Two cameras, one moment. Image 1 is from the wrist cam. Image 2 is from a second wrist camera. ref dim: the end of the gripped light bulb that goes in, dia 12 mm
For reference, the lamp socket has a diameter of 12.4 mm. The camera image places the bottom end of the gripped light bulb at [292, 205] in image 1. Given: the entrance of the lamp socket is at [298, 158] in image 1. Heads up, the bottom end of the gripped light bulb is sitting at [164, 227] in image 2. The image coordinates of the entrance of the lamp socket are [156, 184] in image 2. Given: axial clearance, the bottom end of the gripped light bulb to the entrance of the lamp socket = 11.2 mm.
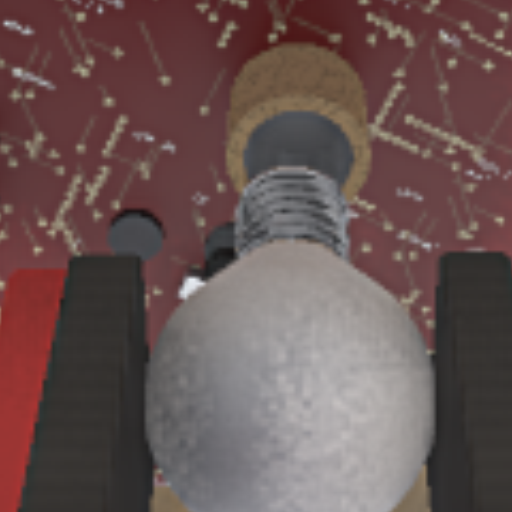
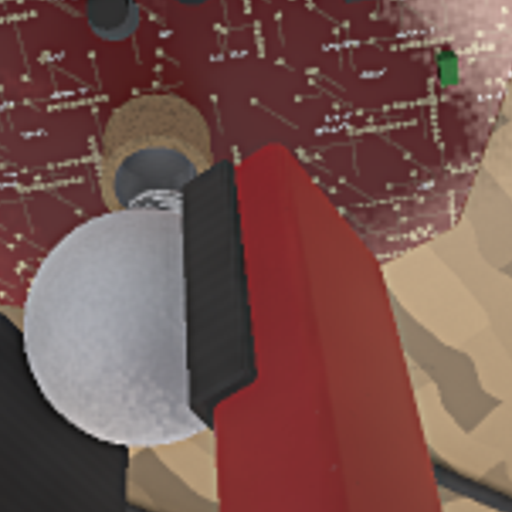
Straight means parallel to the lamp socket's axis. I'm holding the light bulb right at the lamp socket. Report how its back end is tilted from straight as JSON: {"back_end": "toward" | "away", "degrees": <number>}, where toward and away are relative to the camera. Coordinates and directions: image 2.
{"back_end": "toward", "degrees": 8}
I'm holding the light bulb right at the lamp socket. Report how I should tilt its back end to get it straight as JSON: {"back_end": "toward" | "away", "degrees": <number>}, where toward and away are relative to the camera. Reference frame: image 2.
{"back_end": "away", "degrees": 8}
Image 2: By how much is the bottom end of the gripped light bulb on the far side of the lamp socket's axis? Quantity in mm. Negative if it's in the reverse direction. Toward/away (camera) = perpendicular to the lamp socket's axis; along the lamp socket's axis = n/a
+0.1
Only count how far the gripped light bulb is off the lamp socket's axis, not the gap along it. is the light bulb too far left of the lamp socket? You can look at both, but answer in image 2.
no
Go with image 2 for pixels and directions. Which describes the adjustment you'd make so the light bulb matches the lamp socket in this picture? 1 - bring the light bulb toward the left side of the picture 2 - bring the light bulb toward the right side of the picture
1
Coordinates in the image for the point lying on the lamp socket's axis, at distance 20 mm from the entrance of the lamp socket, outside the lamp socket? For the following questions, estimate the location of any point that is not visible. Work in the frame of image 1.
[299, 257]
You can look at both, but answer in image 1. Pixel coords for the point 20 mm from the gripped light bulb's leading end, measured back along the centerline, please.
[291, 341]
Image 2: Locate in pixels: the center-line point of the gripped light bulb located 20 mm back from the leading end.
[149, 295]
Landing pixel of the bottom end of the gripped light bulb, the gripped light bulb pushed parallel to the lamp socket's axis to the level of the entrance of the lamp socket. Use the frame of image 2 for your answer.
[163, 185]
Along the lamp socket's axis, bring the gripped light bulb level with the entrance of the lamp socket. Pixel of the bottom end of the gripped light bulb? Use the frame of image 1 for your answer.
[292, 153]
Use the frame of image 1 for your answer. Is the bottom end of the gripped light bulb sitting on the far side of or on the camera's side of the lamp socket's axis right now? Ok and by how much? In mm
0.7 mm to the camera's side
